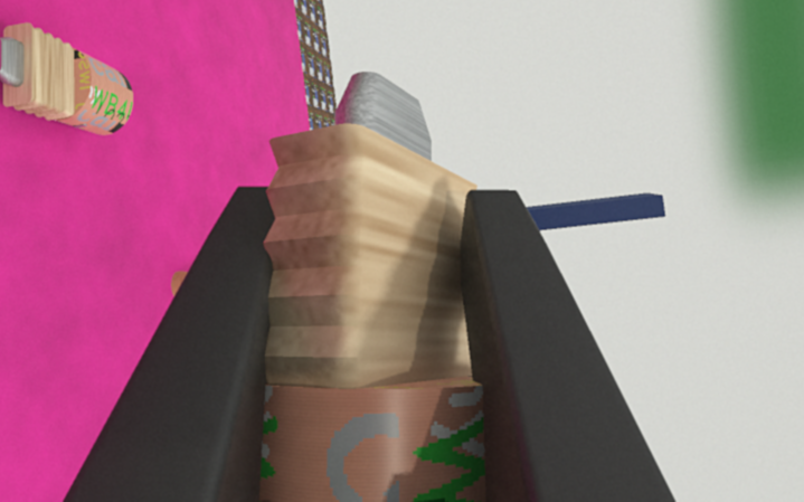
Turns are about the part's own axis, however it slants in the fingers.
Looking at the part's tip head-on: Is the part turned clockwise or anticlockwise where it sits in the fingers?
clockwise
